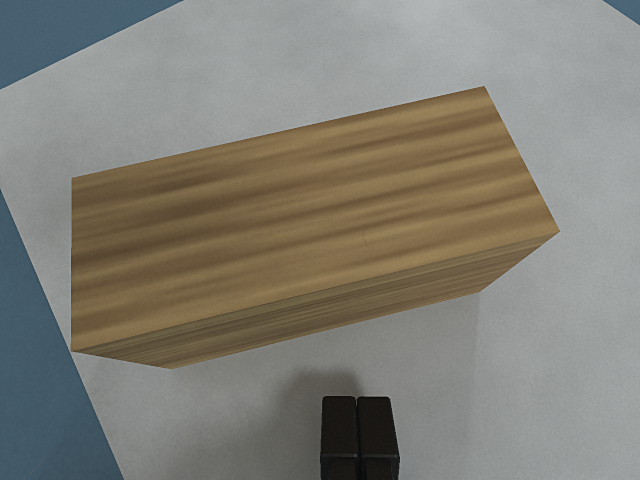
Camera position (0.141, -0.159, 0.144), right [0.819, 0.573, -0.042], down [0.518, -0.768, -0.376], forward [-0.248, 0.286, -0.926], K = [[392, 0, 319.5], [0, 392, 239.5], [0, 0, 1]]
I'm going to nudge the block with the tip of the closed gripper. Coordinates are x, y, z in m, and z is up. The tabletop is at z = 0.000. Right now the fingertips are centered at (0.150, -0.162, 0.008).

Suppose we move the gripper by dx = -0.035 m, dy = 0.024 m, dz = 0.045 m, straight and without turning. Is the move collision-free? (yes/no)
no
